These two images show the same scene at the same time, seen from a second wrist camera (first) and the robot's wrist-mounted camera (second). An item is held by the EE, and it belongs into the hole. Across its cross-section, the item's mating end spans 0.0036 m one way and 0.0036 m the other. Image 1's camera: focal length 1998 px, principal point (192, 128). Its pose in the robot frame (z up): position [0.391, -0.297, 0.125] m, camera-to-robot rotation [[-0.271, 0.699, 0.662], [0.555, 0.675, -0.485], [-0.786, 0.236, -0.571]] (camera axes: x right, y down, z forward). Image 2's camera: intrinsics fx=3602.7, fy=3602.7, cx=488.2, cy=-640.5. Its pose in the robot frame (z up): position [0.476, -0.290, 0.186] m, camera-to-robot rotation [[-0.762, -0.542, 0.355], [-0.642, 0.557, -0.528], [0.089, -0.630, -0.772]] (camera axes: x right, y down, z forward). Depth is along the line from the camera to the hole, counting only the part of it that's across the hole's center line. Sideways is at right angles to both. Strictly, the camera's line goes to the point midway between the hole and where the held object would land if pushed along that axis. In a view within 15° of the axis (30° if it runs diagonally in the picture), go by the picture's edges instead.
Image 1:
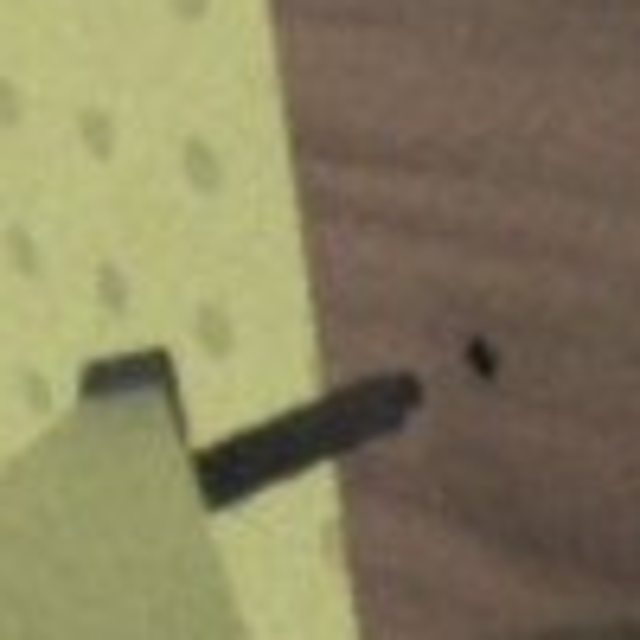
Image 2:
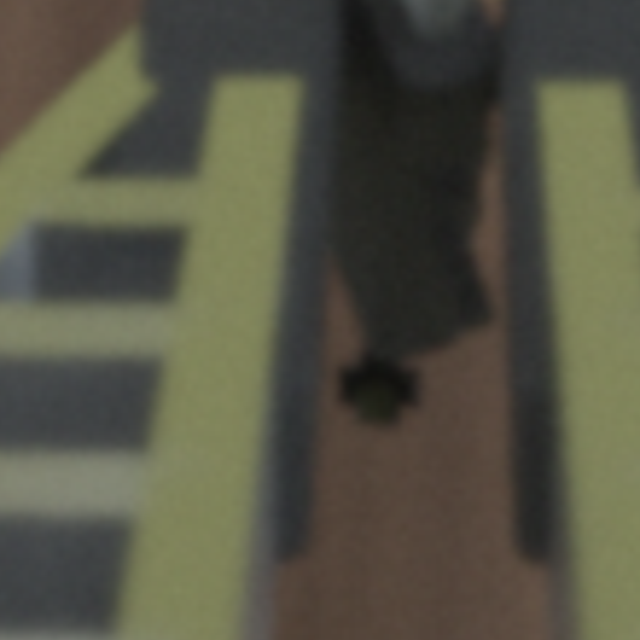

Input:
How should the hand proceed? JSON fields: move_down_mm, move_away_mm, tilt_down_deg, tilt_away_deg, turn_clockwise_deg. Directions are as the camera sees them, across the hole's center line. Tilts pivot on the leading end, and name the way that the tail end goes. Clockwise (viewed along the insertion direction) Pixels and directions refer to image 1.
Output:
{"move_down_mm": 0.0, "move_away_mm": 0.1, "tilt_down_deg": 0, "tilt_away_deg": -2, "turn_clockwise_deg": 22}
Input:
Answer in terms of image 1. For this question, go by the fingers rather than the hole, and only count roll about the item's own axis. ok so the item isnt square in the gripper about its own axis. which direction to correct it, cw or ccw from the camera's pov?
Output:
cw
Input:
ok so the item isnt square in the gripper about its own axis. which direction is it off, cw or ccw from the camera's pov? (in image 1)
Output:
ccw
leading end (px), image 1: (416, 386)
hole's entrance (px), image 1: (480, 358)
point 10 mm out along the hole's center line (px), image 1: (400, 393)
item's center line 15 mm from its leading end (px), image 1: (285, 444)
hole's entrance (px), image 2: (378, 385)
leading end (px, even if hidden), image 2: (389, 321)
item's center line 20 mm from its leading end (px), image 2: (409, 130)
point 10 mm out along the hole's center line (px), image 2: (391, 304)
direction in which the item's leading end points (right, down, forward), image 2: [-0.07, 0.65, 0.76]
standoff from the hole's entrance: 8.2 mm
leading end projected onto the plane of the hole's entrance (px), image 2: (378, 387)
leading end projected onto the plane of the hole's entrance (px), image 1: (481, 359)
